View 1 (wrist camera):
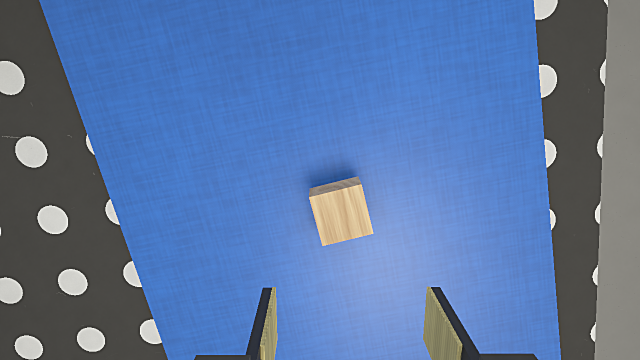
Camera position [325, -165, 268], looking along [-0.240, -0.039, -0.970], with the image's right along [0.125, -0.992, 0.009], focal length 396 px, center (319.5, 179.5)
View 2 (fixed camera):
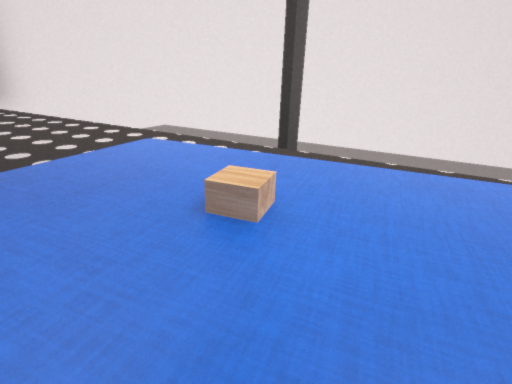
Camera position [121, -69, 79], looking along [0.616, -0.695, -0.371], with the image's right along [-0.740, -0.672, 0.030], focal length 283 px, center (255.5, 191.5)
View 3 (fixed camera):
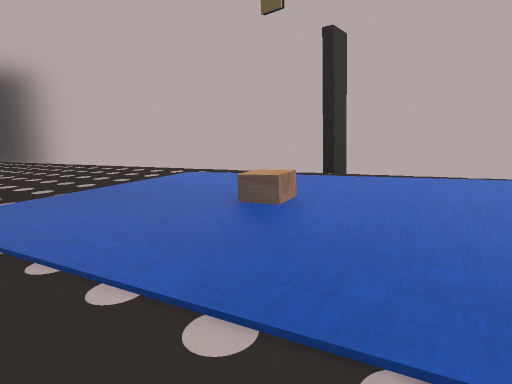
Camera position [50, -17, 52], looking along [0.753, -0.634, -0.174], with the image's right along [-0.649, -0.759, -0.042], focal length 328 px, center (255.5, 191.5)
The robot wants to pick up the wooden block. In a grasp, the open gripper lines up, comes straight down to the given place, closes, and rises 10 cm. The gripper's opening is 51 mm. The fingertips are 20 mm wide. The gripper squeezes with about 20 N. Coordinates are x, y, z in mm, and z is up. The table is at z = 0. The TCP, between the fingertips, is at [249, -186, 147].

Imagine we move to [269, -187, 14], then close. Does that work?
No
